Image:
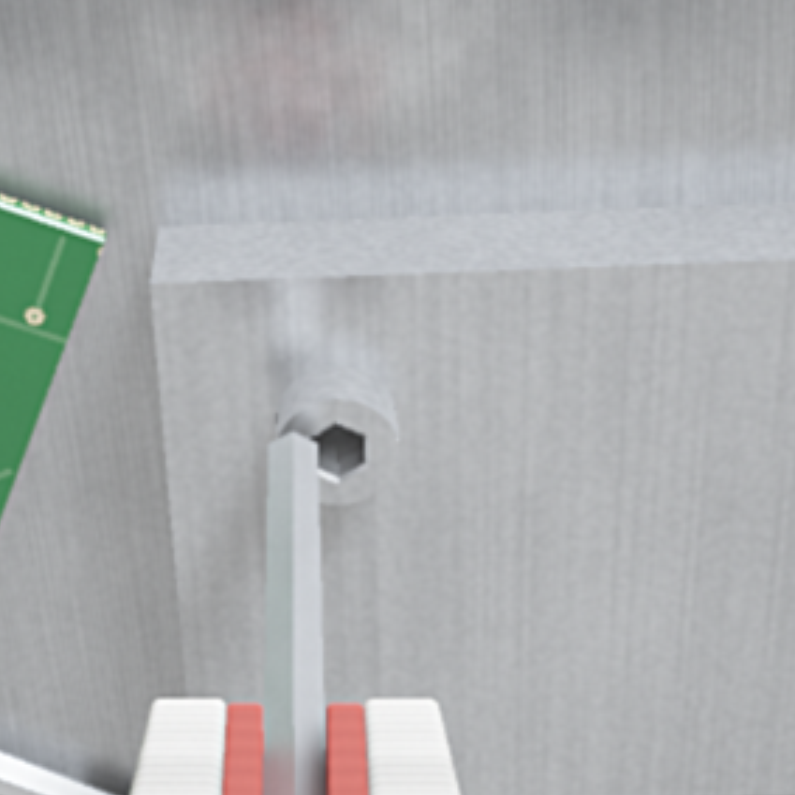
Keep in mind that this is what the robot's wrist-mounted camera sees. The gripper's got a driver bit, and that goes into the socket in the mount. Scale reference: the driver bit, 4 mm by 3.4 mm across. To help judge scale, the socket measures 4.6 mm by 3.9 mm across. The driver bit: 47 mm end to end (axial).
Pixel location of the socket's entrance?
[337, 453]

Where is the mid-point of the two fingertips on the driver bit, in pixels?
[294, 776]

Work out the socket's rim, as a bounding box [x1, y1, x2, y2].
[309, 427, 365, 478]

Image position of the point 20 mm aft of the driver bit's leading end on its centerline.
[293, 640]

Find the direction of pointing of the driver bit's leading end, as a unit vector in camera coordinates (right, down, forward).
[0.00, -0.51, 0.86]

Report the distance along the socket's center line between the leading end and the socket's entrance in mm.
1.3 mm

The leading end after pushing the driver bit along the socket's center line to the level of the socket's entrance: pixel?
[292, 443]

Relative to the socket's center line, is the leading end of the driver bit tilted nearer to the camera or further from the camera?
Nearer

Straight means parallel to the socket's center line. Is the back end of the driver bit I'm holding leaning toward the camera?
No.

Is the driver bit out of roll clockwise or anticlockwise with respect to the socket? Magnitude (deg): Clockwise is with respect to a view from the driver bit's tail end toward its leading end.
Clockwise, 2°
